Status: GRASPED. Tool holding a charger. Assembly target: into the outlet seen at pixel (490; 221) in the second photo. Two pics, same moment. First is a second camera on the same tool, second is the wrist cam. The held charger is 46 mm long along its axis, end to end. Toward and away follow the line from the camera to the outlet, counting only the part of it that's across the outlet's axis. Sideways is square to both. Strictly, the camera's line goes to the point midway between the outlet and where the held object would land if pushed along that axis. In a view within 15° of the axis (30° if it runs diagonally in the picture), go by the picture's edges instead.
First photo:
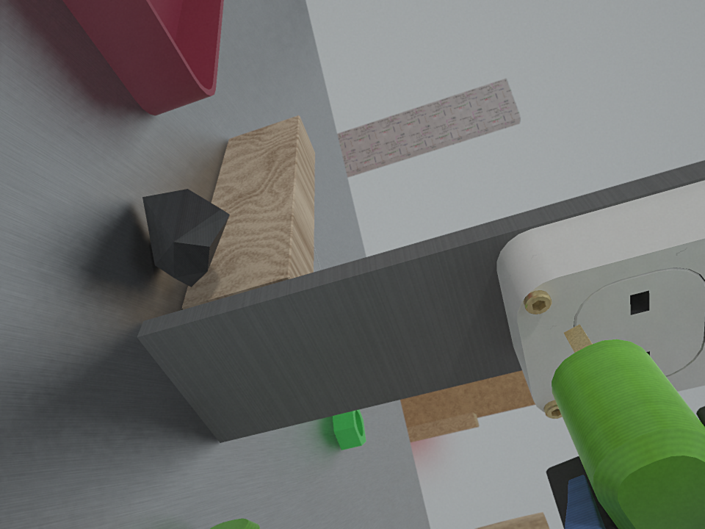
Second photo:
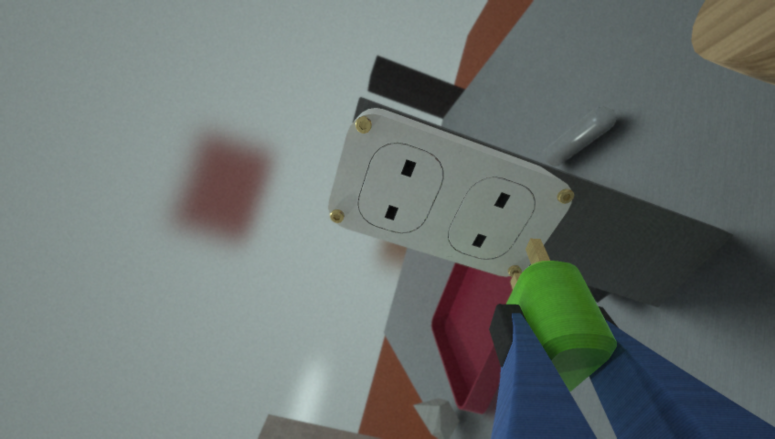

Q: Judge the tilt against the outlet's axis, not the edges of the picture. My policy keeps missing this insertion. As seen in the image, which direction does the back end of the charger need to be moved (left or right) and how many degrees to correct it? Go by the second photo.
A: Right, 11 degrees

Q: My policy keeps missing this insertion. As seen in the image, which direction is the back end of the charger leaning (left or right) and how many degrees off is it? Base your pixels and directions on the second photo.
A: Left, 11 degrees

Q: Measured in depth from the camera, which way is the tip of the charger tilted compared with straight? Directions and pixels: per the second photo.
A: Toward the camera

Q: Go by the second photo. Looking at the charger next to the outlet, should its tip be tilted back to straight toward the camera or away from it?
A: Its tip should be tilted back away from the camera.

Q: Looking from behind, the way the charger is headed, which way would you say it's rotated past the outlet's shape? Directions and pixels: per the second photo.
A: Counterclockwise.

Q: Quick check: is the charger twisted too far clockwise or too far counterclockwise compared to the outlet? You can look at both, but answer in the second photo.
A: counterclockwise

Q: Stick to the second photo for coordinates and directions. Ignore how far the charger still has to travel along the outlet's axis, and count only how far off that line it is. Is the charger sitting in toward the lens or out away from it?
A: out

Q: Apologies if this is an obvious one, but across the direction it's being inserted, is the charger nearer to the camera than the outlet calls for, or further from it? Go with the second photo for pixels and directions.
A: further

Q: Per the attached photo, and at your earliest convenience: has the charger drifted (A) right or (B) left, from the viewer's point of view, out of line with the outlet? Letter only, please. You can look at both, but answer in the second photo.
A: A

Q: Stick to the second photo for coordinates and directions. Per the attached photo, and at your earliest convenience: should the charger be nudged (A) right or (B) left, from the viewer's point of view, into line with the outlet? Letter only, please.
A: B
